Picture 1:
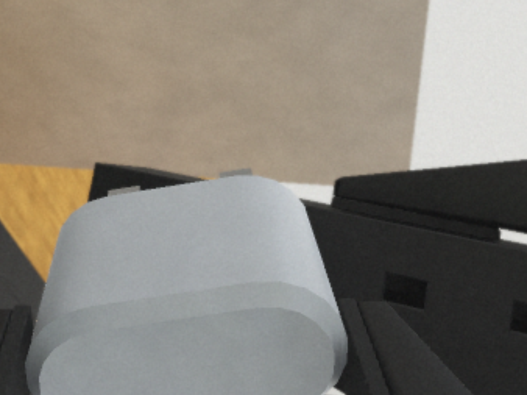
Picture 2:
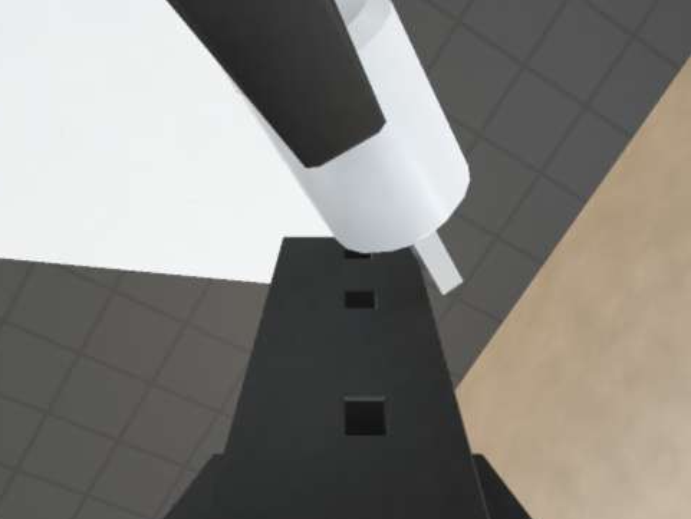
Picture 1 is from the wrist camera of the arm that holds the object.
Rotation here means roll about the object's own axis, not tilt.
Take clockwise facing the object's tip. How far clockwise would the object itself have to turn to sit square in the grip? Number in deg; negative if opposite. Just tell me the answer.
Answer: -9
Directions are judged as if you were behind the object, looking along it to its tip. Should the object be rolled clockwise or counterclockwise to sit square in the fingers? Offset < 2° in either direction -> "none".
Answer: Clockwise
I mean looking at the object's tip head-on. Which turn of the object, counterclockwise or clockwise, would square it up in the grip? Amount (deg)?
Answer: Counterclockwise, 9°
